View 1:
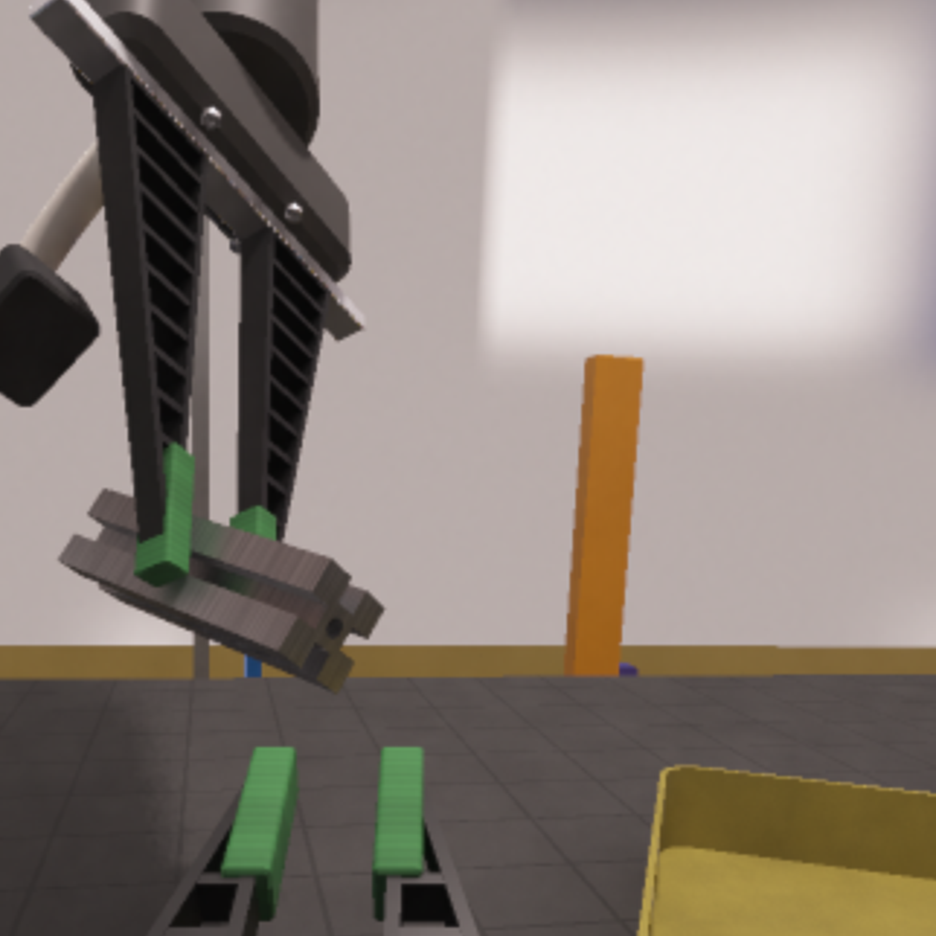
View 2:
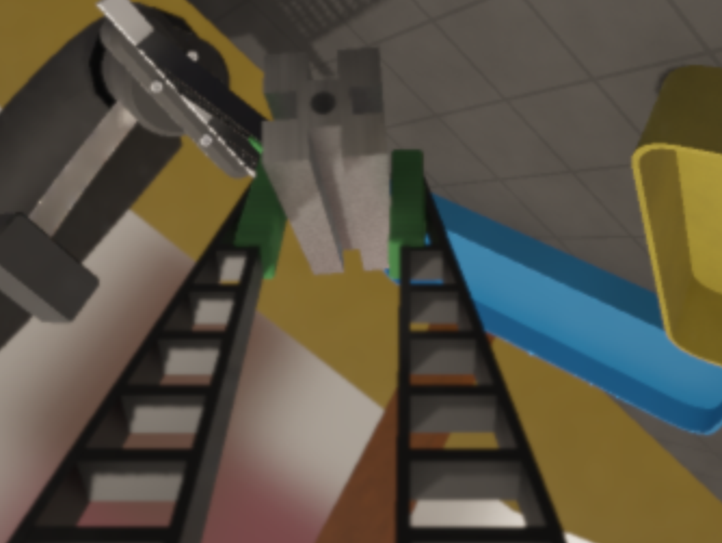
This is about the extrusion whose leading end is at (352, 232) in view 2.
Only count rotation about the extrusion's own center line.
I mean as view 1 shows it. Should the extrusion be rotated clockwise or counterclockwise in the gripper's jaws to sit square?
Counterclockwise
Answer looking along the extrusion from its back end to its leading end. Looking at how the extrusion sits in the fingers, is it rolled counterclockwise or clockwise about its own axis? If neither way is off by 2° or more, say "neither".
Counterclockwise
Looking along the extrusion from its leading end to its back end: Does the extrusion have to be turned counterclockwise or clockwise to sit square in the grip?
Counterclockwise
